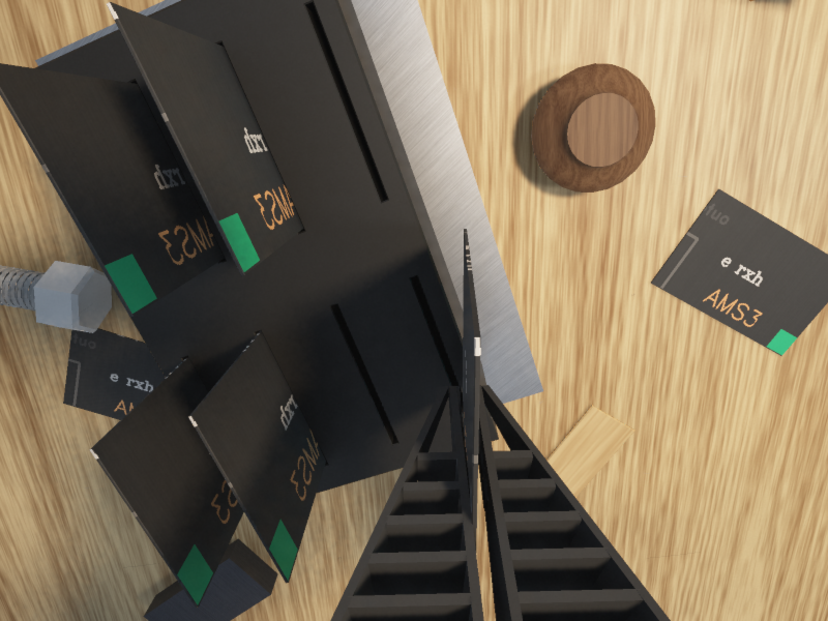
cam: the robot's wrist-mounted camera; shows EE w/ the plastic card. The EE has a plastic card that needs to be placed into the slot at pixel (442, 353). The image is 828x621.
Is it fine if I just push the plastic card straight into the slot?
Not yet. Tilt the plastic card's rear end 2.6° to the right, pivoting on its tip. Turn it 19.0° anticlockwise, as seen from its rear end. Move the plastic card 0.0085 m to the left and 0.0136 m away from the viewer. Then slide it straight in.
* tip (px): (464, 312)
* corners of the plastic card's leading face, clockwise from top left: (463, 233), (466, 232), (465, 384), (462, 384)
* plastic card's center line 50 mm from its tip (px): (468, 387)
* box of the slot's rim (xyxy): [410, 276, 471, 422]
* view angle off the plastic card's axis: 19.8°
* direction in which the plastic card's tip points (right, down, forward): [0.07, -0.33, 0.94]
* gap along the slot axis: 0.0011 m
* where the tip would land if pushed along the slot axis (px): (464, 311)
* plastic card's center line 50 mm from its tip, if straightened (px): (479, 387)
